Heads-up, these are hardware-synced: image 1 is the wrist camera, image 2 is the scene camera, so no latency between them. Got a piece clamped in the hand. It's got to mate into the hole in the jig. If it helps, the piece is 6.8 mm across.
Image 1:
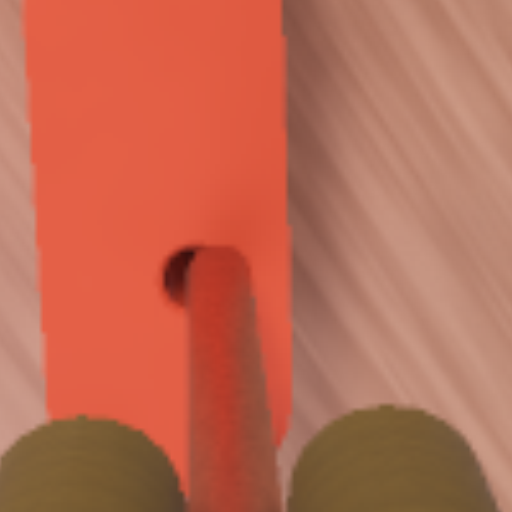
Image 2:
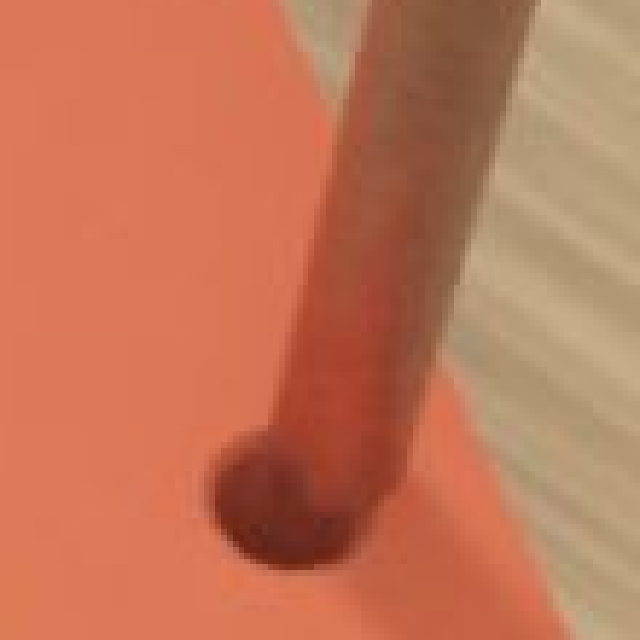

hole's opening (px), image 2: (289, 500)
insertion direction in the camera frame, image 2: [-0.01, 0.58, 0.82]
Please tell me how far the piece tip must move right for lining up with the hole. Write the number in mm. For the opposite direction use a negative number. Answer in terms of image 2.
-1.6
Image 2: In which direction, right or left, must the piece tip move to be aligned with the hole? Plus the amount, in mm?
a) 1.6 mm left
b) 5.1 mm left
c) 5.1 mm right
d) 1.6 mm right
a
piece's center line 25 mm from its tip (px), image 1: (224, 361)
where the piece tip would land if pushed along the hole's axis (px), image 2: (331, 470)
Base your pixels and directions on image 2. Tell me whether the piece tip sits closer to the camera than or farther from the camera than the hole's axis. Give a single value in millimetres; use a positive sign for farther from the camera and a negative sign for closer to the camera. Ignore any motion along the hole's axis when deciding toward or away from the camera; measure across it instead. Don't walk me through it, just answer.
2.2
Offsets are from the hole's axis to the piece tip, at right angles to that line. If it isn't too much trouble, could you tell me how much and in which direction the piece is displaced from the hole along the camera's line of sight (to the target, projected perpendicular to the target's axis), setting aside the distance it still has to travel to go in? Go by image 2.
2.2 mm away from the camera
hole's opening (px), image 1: (195, 280)
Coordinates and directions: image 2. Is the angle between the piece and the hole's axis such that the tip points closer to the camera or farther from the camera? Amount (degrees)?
0.6 degrees closer
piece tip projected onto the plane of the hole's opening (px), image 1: (219, 270)
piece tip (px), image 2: (336, 451)
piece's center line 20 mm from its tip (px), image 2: (400, 203)
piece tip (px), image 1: (219, 275)
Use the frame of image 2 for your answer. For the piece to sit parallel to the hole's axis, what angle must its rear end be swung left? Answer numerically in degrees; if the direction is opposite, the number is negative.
0.9
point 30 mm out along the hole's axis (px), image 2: (372, 124)
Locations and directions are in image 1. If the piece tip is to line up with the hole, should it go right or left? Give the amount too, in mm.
2.4 mm left
